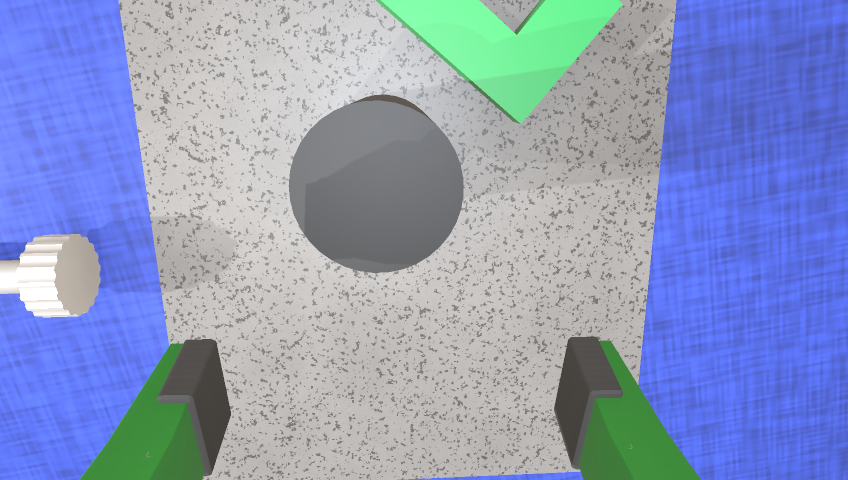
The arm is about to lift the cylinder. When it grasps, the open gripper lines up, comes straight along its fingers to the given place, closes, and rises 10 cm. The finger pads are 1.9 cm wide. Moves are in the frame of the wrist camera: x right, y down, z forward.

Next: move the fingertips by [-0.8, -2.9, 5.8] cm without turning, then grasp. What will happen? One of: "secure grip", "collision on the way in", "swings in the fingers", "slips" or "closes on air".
slips

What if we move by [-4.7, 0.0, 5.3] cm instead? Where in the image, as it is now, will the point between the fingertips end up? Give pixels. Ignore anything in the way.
[253, 334]

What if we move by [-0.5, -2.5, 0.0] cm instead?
[370, 258]

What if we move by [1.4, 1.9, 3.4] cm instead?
[450, 414]

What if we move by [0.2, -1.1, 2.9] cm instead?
[408, 309]
